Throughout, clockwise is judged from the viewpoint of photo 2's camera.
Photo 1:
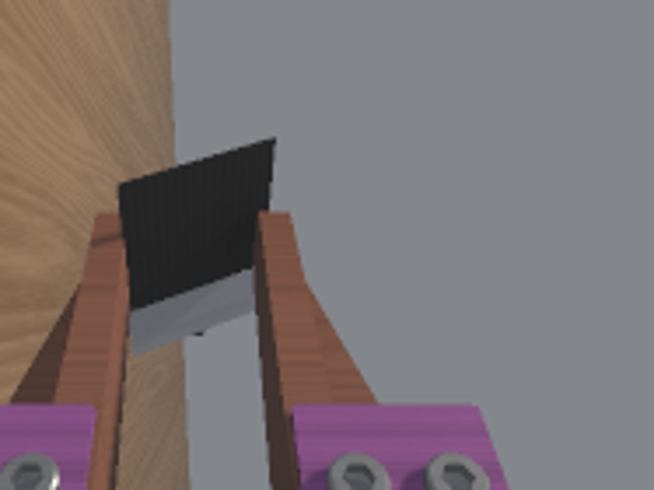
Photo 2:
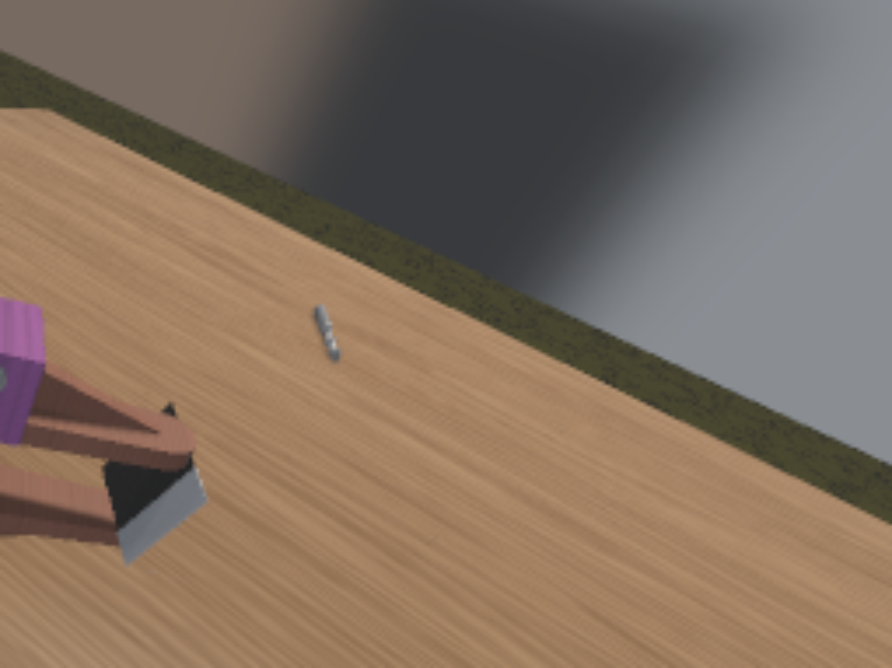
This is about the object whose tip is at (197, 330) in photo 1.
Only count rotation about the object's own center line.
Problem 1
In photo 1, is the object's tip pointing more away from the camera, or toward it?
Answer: away

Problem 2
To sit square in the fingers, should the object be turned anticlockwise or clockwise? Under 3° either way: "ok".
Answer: anticlockwise
